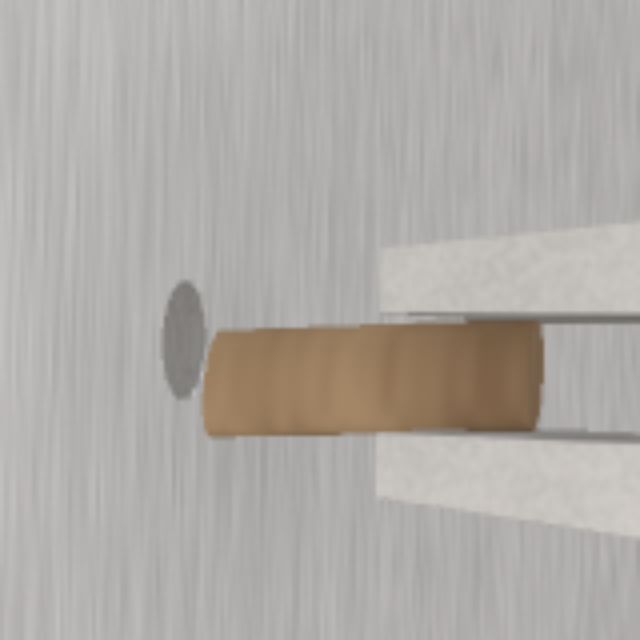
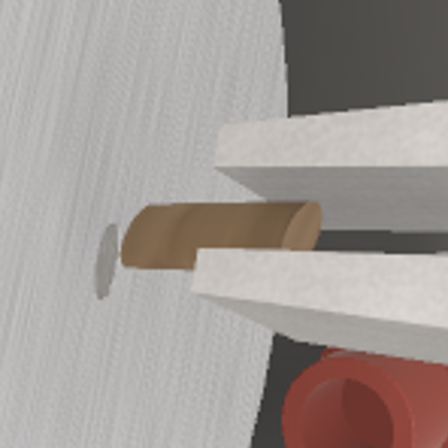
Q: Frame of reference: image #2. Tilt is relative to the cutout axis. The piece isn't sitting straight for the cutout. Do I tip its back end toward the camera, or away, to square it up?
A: Away
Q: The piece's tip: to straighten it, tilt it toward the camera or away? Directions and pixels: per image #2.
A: Toward, by 21°.
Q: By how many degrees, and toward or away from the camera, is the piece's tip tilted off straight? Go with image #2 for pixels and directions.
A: 21 degrees, away from the camera.
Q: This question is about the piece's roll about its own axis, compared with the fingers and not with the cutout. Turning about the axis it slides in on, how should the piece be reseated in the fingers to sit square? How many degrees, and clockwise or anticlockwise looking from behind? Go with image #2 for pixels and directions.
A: 21 degrees anticlockwise
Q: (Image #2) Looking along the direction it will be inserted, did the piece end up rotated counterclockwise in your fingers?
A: No
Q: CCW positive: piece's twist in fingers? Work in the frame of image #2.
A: -21°
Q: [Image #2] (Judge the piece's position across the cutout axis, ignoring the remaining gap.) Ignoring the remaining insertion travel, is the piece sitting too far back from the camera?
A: Yes.
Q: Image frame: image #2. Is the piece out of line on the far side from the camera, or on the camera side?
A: On the far side from the camera, 1 mm.
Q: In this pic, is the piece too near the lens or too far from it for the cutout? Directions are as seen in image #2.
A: Too far
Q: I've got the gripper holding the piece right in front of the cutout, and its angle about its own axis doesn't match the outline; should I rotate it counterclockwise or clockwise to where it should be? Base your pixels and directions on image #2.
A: Rotate it 20° counterclockwise.
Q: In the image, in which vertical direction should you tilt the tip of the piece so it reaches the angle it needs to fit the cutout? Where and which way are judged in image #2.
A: Up
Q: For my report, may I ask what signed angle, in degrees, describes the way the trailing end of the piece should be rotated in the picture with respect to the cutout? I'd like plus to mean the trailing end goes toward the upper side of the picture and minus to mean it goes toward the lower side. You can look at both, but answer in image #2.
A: -2°
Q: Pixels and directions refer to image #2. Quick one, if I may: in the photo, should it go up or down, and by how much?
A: Down, 3 mm
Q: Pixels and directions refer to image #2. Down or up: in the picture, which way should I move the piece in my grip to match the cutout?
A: down
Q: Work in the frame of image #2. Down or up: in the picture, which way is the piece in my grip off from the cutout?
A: up
